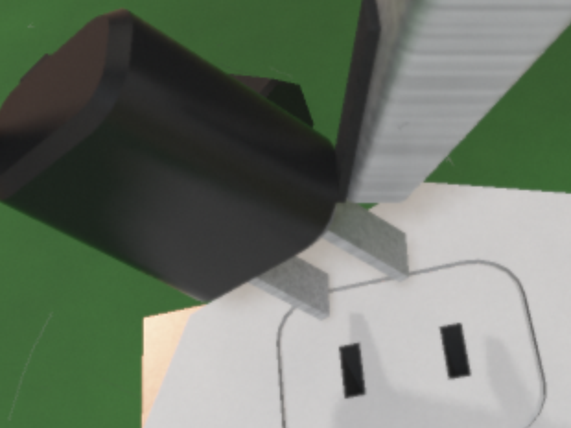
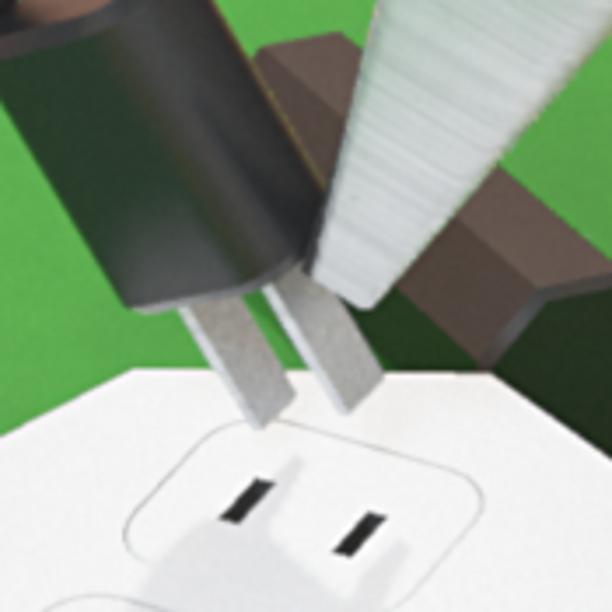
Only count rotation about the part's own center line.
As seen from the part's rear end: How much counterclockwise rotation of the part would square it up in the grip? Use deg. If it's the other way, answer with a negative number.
5
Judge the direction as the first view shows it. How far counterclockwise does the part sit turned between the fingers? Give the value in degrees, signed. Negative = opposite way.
-5
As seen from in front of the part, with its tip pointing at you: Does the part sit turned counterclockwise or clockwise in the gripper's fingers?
counterclockwise
